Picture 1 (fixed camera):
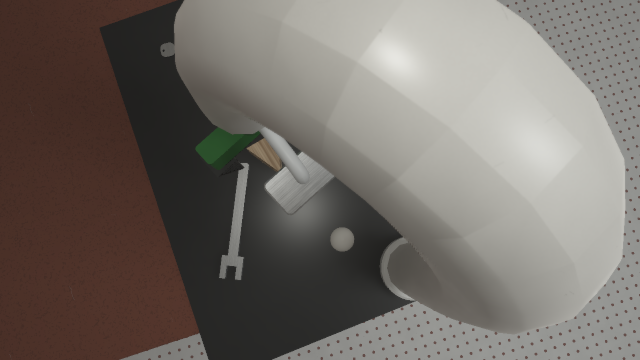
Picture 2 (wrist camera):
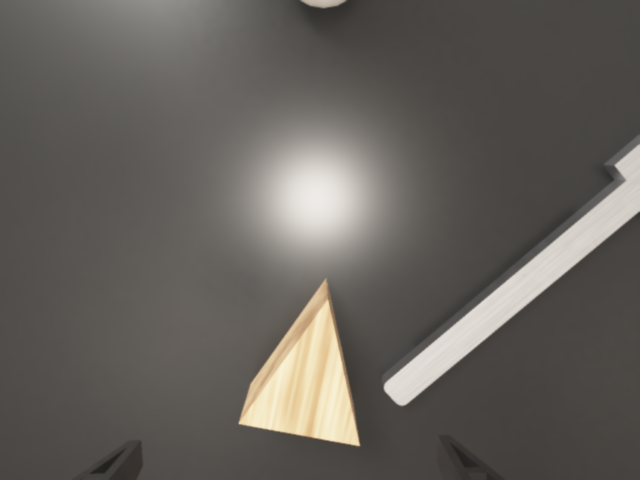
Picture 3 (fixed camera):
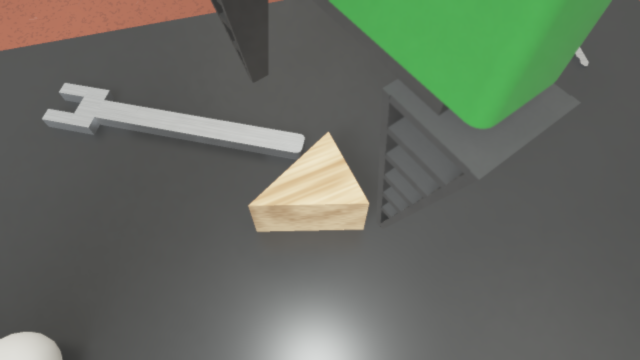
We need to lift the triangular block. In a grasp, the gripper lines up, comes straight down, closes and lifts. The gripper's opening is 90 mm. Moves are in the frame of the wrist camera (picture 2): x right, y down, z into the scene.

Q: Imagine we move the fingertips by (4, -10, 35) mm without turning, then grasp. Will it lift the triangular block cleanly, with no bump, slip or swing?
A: No.

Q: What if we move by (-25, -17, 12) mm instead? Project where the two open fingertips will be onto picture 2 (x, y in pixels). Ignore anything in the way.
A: (80, 384) and (353, 379)

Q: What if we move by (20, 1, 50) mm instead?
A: (235, 400) and (455, 397)

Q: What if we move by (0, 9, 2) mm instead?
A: (144, 478) and (434, 473)

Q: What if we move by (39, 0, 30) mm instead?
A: (277, 416) and (522, 412)

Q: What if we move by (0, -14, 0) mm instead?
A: (142, 408) and (436, 403)
